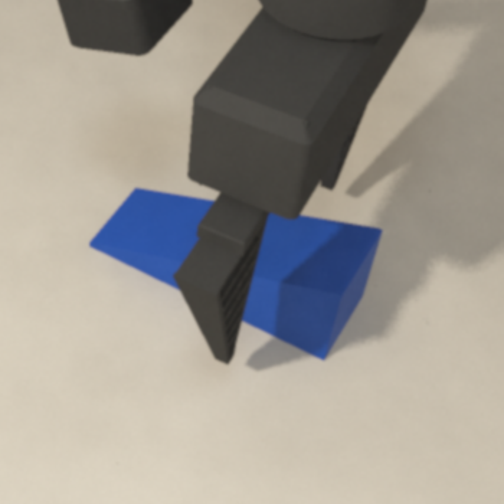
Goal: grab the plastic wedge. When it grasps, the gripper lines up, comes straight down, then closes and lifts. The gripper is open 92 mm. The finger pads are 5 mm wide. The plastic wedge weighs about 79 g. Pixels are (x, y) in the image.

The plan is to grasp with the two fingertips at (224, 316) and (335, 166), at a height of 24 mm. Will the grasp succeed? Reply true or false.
true
